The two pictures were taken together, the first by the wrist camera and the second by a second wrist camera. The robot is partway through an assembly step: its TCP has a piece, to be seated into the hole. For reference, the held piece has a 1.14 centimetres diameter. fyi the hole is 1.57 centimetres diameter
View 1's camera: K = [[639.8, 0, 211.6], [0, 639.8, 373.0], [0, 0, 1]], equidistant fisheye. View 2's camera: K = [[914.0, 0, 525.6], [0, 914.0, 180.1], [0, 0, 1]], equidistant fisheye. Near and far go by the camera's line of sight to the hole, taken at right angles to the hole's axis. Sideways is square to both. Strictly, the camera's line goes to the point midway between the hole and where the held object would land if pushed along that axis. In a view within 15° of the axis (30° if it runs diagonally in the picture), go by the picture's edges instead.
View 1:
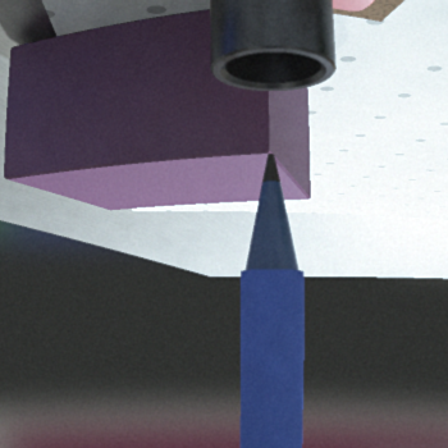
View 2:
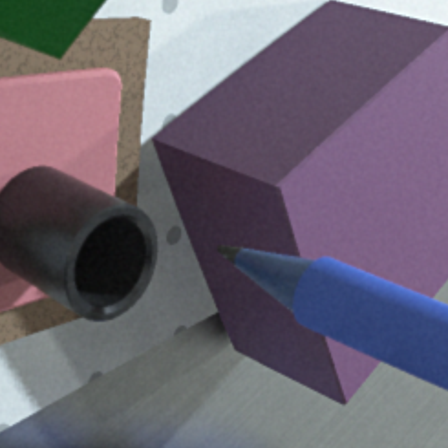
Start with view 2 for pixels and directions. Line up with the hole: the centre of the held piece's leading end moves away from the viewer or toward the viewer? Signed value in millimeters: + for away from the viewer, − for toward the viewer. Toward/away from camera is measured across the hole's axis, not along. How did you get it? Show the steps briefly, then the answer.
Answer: View 2: leading end at (219, 248), hole at (114, 264)
View 1: leading end at (270, 154), hole at (273, 71)
Let g be the gap along the axis, d the offset away from view 2's camera, and s the offset downward in view 2
s ≈ -10.2 mm
In view 2 it looks 14.4 mm out along the axis: 0.7 g + 0.71 d + 0.03 s = 14.4
In view 1 it looks -0.8 mm across the axis (right is positive): -0.75 d - 0.67 s = -0.8
Solving: g = 10.7 mm, d = 10.2 mm
Final answer: -10.2

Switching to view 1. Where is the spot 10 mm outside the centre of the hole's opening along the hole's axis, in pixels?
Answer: (274, 129)

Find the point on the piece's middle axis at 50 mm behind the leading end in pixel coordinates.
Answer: (271, 429)

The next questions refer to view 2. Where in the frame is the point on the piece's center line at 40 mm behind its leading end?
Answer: (416, 334)

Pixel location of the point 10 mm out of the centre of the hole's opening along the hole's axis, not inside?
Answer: (153, 285)

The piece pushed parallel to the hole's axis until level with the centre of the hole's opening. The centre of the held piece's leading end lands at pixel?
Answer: (176, 228)

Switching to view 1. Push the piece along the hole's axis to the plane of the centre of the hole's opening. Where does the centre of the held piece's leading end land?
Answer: (269, 99)

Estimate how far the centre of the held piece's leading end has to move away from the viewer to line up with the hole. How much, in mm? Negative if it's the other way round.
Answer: -14.4

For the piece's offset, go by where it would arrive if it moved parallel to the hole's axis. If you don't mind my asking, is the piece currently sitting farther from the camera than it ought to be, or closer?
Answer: farther
